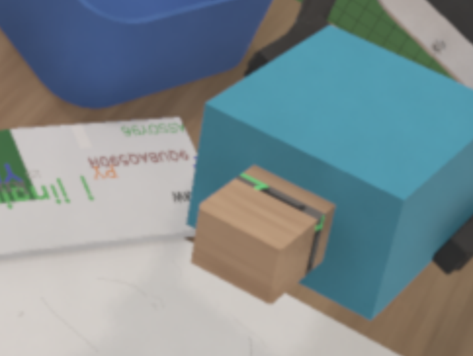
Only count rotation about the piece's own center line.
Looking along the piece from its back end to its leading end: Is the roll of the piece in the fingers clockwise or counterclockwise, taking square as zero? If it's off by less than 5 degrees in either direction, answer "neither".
Clockwise
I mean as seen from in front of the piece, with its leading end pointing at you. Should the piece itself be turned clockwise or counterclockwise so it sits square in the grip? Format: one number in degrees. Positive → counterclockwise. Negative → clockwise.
-22
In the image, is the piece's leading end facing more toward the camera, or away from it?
Toward
